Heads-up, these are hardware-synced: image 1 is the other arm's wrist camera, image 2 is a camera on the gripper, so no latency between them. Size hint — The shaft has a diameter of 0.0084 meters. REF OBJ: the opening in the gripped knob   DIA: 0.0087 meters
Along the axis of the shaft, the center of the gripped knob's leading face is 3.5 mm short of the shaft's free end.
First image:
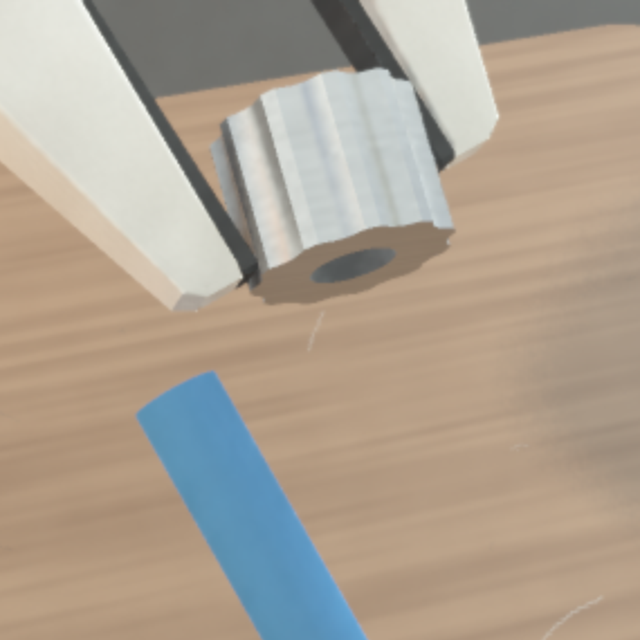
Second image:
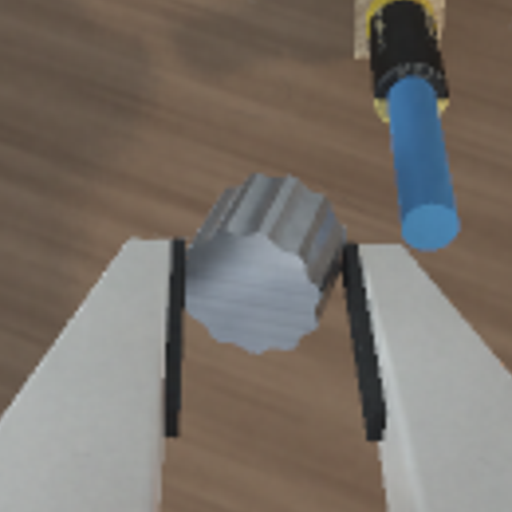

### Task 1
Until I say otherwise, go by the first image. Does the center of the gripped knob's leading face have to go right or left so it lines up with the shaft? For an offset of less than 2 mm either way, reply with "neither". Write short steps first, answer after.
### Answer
Leading end at (353, 265), shaft at (175, 394)
Gap along the axis ≈ 3.5 mm
Pushed straight on, it lands at (371, 297)
Its miss has a component of 217.8 px right
Scale that way ≈ 10.57 px/mm
Offset = 217.8 / 10.57 = 20.6 mm
=> Left

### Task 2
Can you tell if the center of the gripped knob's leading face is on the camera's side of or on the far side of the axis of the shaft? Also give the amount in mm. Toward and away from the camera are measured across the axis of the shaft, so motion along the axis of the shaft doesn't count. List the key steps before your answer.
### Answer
The first image: leading end at (353, 265), shaft at (175, 394)
The second image: leading end at (278, 234), shaft at (430, 227)
Let g be the gap along the axis, d the offset away from the first image's camera, and s the offset to the right in the first image
s ≈ 20.6 mm
In the first image it looks 2.4 mm out along the axis: 0.99 g - 0.15 d + 0.01 s = 2.4
In the second image it looks -2.4 mm out along the axis: 0.58 g + 0.65 d - 0.49 s = -2.4
Solving: g = 3.5 mm, d = 8.7 mm
=> Far side, 8.7 mm

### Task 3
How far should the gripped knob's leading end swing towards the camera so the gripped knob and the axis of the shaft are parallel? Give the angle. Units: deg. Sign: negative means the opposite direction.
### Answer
-6

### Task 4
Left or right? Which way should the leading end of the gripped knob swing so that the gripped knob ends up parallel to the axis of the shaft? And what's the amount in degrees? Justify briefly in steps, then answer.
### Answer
Leading end at (353, 265)
10 mm back along its center line: (325, 170)
If it were straight, that would be at (302, 177)
The difference has a component of 24.5 px right
At about 10.25 px/mm, that's 24.5 / 10.25 = 2.4 mm
Its rear end leans asin(2.4 / 10) = 14° that way, so its leading end points left
=> Right, 14°
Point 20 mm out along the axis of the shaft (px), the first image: (69, 207)
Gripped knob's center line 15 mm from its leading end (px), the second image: (248, 293)
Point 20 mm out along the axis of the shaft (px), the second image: (442, 312)
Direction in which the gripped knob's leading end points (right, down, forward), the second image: [0.32, -0.59, 0.74]
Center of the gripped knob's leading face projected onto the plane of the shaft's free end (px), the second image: (279, 220)
